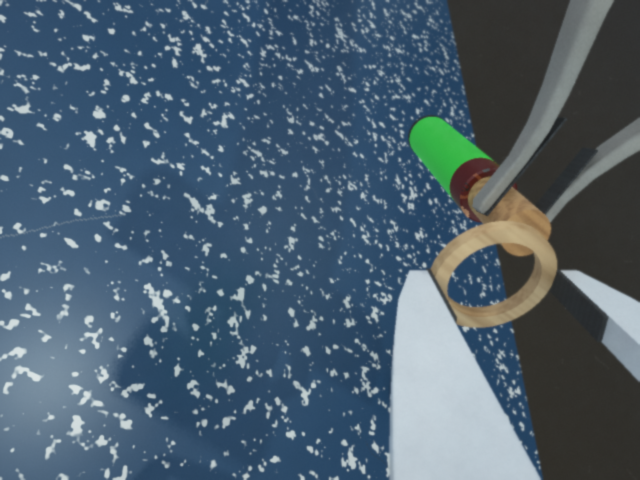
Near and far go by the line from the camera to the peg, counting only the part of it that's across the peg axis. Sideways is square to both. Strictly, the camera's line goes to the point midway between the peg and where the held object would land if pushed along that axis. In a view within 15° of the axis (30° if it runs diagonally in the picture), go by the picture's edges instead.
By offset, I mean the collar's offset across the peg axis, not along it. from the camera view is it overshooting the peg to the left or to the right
to the left
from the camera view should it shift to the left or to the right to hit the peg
to the right
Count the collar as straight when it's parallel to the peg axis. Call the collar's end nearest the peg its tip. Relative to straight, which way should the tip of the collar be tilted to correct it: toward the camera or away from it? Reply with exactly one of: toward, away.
away
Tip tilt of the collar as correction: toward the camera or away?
As correction, the tip should be tilted 9° away from the camera.
